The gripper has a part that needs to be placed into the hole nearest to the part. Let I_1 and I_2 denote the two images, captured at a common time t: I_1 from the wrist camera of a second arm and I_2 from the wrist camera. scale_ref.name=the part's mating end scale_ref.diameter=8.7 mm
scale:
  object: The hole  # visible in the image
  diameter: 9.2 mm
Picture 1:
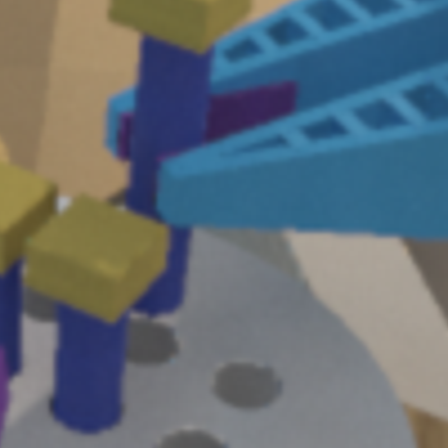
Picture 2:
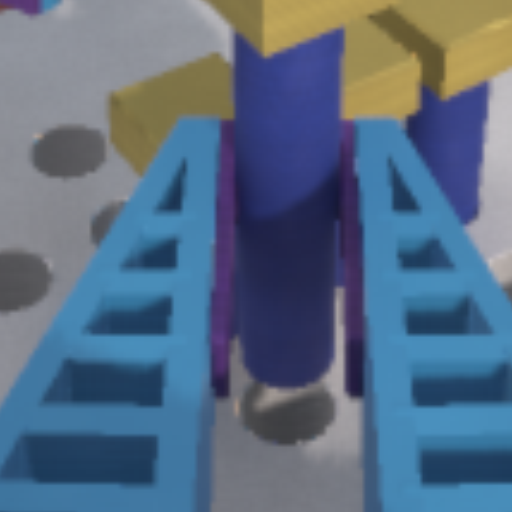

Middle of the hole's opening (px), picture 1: (145, 341)
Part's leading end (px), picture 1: (151, 295)
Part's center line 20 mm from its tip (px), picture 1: (164, 169)
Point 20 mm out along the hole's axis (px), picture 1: (157, 221)
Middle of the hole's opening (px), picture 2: (287, 406)
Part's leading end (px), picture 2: (287, 354)
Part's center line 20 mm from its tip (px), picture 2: (287, 196)
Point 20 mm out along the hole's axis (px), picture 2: (288, 261)
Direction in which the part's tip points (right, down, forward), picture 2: [0.00, 0.82, 0.58]
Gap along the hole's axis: 7.9 mm
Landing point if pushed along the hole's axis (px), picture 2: (287, 407)
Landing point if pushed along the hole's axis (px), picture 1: (146, 340)
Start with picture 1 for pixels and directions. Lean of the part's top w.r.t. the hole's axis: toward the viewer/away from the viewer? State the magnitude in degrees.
0.2 degrees toward
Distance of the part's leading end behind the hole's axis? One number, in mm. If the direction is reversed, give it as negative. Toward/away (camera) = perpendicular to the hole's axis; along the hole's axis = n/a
0.1
